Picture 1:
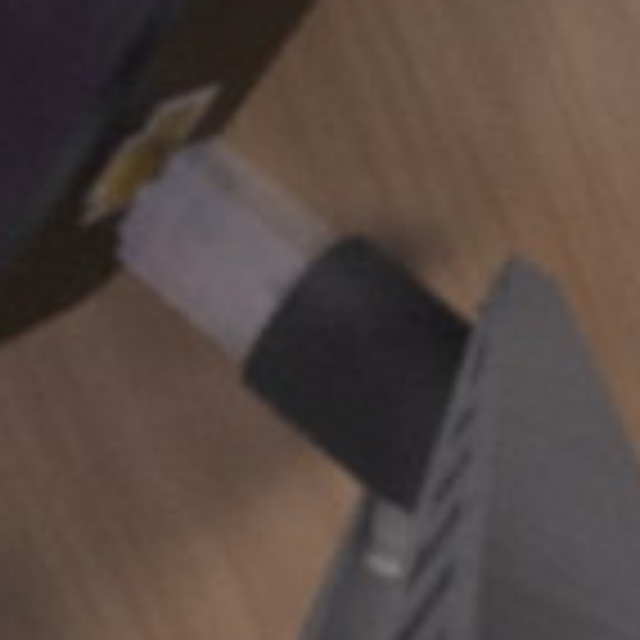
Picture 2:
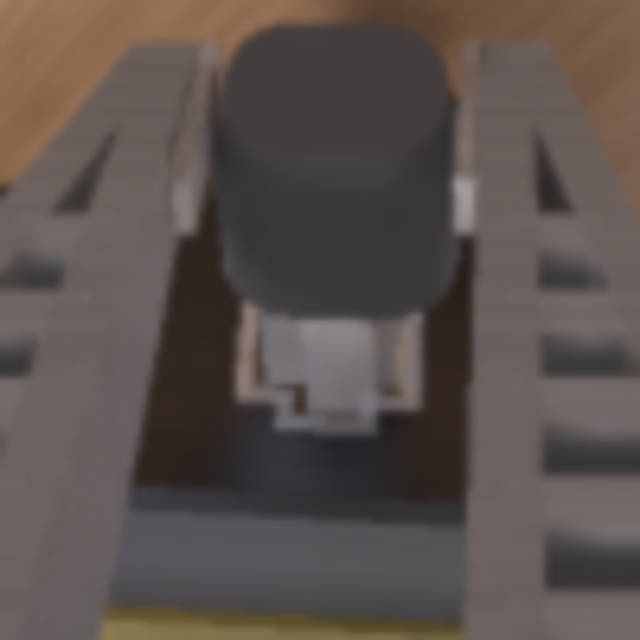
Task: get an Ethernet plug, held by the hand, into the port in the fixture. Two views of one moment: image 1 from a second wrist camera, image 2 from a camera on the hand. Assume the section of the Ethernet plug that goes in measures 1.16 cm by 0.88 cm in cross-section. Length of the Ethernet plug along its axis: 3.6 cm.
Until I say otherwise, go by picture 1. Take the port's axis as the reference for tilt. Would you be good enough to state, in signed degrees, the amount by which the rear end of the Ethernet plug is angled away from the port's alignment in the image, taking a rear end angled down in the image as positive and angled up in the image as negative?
-3.2°

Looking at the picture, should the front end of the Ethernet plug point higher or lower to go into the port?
higher

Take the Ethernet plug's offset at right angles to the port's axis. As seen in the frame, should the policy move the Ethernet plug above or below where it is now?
Above

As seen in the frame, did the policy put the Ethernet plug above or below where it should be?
Below

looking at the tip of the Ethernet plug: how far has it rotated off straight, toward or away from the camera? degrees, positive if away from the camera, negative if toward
+3.9°

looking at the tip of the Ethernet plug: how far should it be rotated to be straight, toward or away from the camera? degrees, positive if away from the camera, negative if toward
-3.9°
